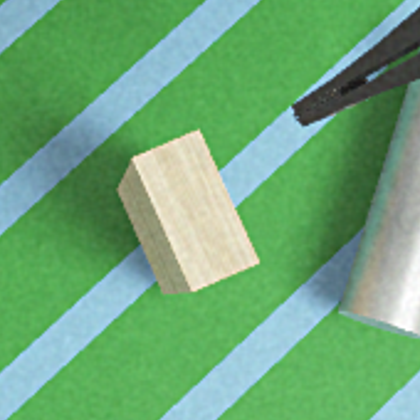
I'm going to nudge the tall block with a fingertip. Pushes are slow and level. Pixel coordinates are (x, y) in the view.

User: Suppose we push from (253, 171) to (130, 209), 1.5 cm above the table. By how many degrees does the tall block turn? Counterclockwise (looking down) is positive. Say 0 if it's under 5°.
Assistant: 53
